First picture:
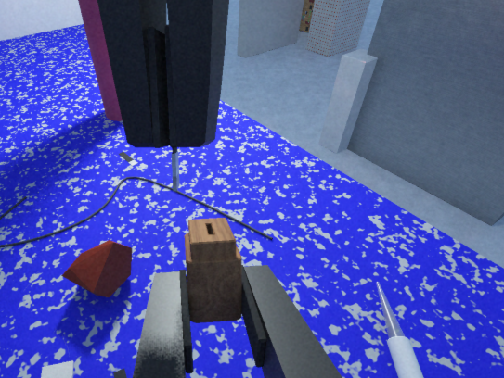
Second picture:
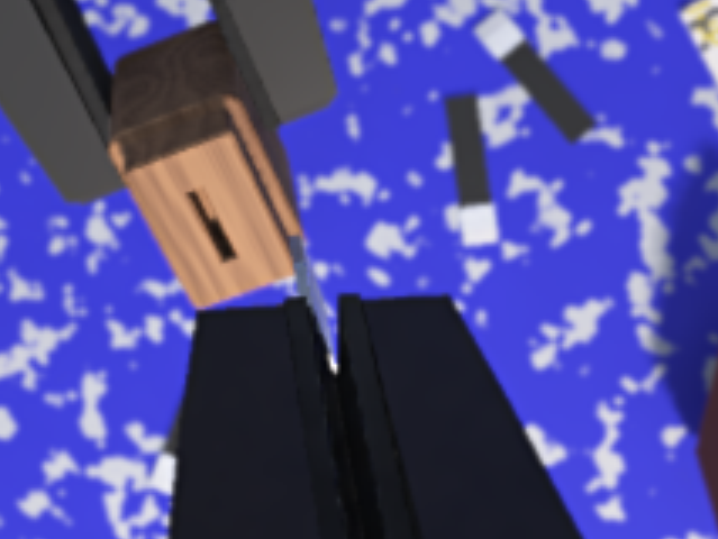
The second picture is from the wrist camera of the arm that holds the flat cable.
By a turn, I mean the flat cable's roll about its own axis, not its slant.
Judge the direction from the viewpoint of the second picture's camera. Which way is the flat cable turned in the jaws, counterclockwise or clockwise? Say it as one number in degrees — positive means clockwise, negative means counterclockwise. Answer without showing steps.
-15
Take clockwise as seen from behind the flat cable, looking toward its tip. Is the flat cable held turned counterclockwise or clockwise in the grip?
Counterclockwise
